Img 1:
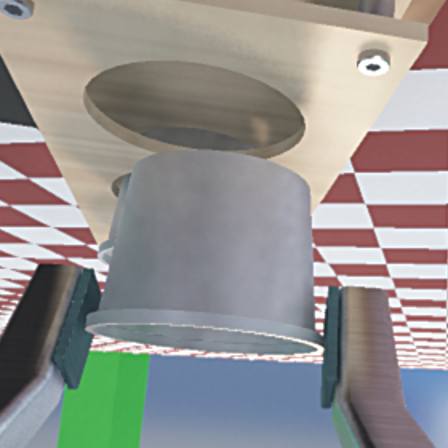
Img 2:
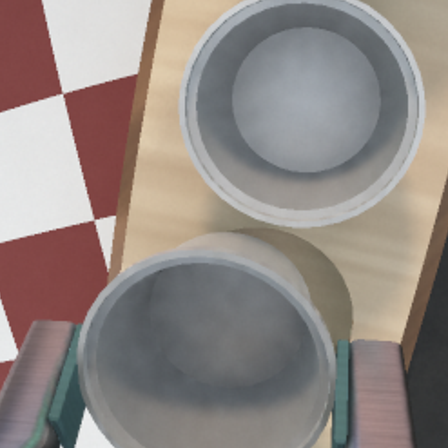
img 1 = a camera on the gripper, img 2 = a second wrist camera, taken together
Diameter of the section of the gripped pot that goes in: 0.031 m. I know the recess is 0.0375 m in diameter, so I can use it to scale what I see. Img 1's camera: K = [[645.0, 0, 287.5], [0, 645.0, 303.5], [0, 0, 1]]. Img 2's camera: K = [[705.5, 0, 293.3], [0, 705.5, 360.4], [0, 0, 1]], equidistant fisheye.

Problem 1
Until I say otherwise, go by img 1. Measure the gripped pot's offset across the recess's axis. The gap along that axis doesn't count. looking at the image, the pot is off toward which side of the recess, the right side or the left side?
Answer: the right side

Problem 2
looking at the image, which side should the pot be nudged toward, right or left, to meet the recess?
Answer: left

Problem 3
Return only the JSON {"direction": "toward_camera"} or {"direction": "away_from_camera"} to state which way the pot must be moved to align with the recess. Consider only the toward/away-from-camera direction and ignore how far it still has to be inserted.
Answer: {"direction": "toward_camera"}

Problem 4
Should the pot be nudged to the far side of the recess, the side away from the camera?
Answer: No
